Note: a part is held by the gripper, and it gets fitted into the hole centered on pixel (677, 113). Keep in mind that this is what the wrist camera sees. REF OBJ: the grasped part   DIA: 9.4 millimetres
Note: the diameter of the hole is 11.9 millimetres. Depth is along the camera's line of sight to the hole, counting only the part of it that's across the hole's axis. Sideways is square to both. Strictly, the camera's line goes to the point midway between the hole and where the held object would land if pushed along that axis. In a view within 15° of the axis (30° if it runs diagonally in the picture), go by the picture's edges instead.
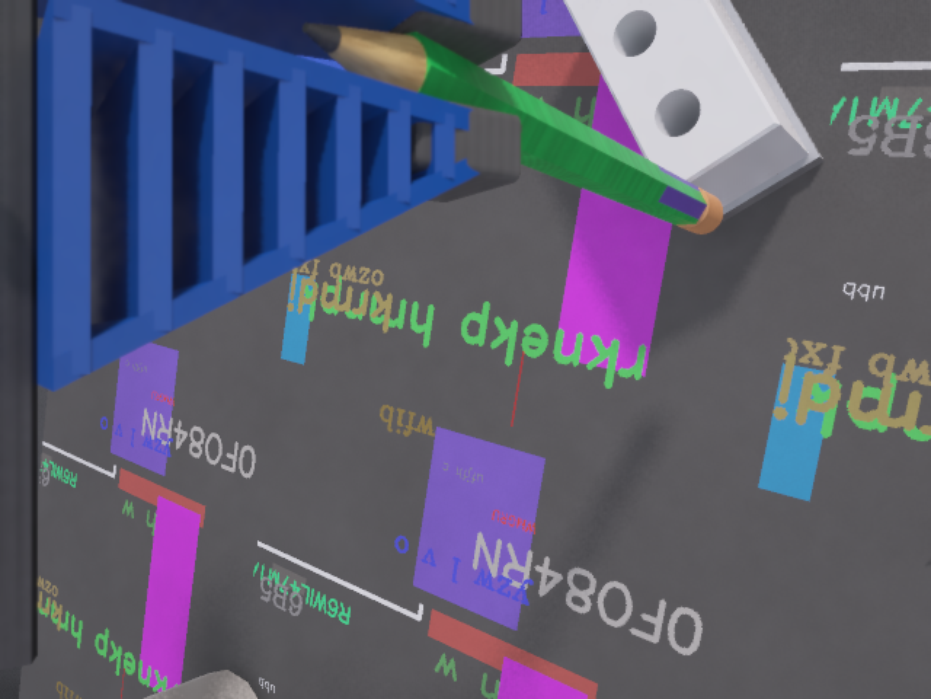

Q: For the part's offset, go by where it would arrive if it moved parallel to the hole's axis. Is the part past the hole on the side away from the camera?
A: No
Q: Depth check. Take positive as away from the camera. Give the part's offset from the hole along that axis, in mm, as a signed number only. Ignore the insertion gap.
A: -24.7
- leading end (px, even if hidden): [704, 214]
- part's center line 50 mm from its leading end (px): [618, 174]
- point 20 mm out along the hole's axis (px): [647, 91]
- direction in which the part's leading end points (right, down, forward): [0.55, -0.01, 0.83]
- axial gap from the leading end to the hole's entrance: 10.2 mm
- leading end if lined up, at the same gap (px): [663, 102]
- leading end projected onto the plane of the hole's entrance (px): [717, 220]
